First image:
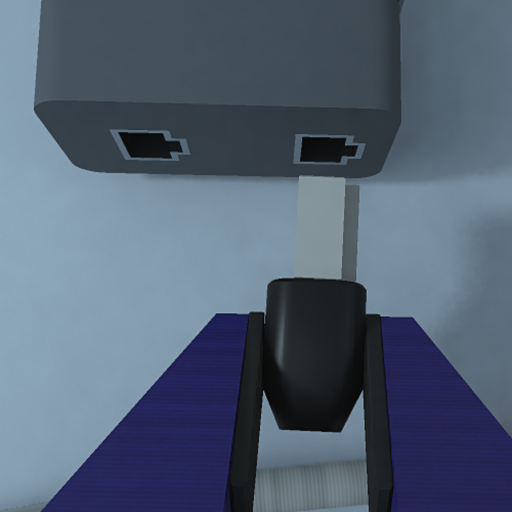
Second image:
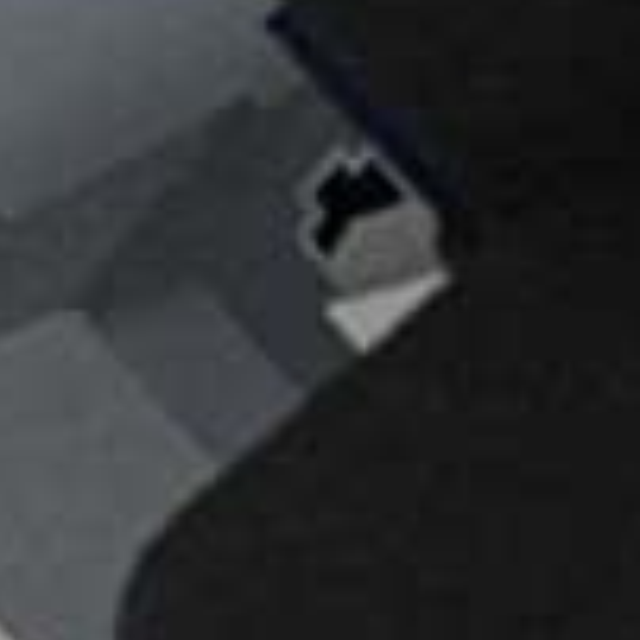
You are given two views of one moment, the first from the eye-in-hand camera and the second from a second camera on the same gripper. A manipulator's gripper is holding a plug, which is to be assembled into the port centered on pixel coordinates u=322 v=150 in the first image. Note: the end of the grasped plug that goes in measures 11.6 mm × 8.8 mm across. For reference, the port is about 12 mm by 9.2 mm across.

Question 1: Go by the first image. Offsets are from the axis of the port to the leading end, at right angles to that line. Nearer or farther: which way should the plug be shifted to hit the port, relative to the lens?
Farther
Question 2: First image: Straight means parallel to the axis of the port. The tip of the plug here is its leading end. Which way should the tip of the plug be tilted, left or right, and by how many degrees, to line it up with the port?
Left, 2 degrees
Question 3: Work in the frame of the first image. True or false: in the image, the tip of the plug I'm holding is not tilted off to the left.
True
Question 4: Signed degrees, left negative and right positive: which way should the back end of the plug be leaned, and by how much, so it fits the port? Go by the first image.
+2°
